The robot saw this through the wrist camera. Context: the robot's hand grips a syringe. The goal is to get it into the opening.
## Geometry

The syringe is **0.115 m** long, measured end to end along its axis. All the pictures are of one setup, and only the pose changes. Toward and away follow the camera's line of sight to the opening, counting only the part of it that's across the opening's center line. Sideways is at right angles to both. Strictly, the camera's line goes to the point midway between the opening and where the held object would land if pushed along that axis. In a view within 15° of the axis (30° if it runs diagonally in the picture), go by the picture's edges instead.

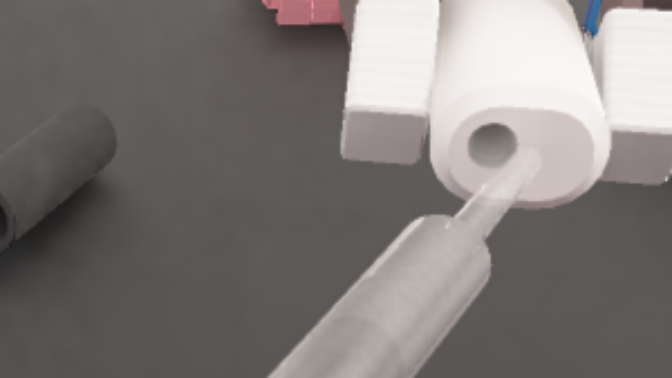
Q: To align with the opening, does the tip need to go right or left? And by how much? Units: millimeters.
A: left, 3.3 mm

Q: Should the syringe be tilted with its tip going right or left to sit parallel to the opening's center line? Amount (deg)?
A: left, 21.4°
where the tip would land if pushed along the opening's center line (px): [525, 148]
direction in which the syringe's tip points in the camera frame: [0.54, -0.50, 0.67]

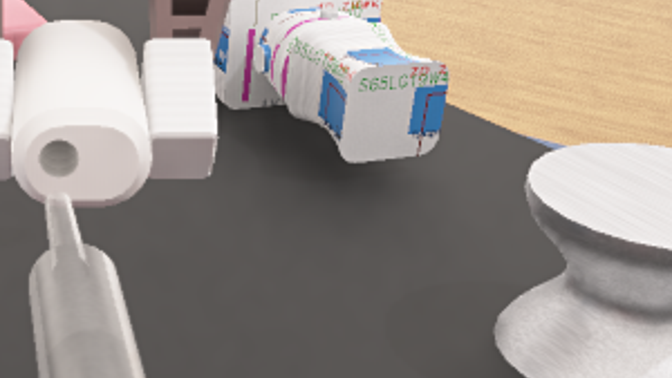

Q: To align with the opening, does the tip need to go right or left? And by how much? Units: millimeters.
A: right, 0.3 mm

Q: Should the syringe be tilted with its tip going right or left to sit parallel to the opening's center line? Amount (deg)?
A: right, 3.4°
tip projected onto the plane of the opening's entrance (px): [56, 130]
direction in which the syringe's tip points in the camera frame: [-0.08, -0.46, 0.88]

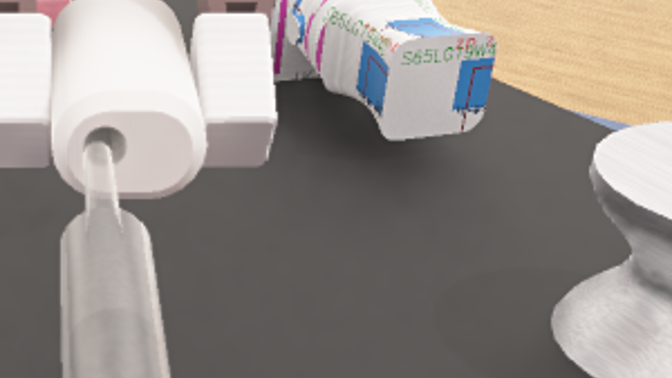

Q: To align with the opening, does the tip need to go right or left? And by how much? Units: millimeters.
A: right, 1.0 mm

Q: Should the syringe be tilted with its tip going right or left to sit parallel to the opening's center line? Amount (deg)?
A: right, 0.1°
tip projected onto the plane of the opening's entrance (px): [95, 126]
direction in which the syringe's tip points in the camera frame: [-0.02, -0.54, 0.84]

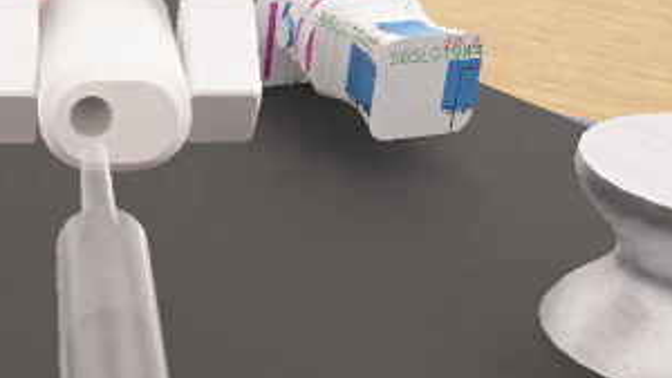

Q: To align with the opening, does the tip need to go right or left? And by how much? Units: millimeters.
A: right, 0.1 mm

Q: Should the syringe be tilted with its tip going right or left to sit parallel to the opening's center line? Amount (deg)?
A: right, 0.2°
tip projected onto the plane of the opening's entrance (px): [90, 116]
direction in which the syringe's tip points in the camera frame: [-0.03, -0.54, 0.84]

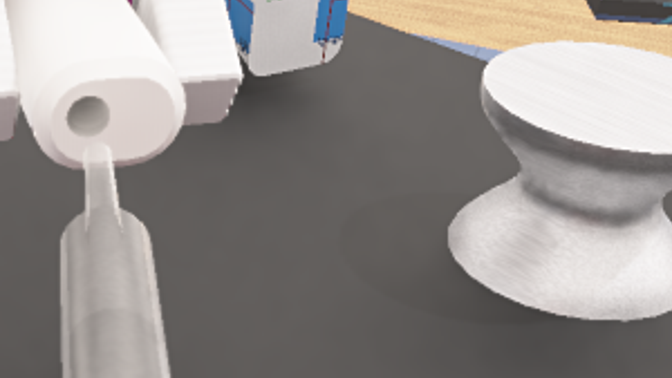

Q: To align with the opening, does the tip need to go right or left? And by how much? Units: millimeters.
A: right, 1.0 mm

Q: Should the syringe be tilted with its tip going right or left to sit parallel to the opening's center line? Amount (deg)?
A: left, 8.3°
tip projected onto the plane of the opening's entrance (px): [83, 126]
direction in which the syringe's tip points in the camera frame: [-0.02, -0.54, 0.84]

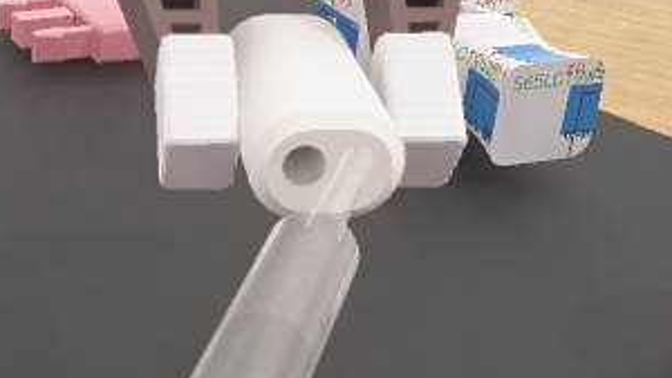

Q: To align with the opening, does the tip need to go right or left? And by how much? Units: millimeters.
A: left, 6.0 mm

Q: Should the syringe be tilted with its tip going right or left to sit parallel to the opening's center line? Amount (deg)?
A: left, 19.6°
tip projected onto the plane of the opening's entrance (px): [342, 124]
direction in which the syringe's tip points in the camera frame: [0.34, -0.52, 0.78]

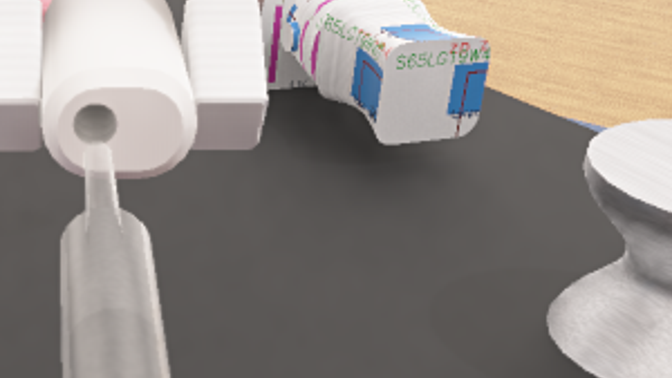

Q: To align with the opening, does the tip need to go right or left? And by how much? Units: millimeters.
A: 0.0 mm

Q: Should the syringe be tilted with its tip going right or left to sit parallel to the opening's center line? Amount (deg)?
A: 0.0°
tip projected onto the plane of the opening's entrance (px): [95, 124]
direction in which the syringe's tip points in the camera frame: [-0.02, -0.54, 0.84]

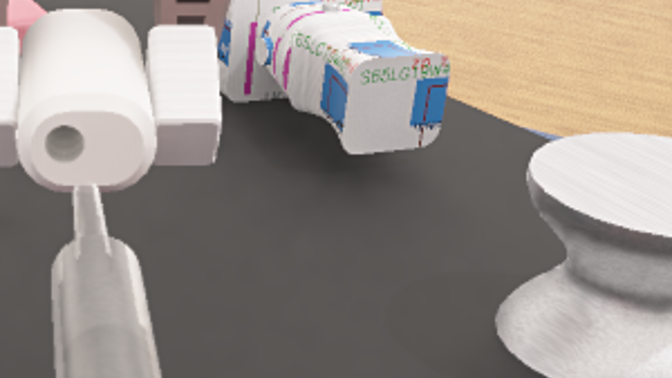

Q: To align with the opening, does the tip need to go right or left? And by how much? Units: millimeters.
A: left, 2.4 mm

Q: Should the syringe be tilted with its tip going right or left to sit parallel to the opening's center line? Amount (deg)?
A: right, 1.1°
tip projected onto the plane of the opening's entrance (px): [81, 114]
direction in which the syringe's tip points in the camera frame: [-0.04, -0.48, 0.88]
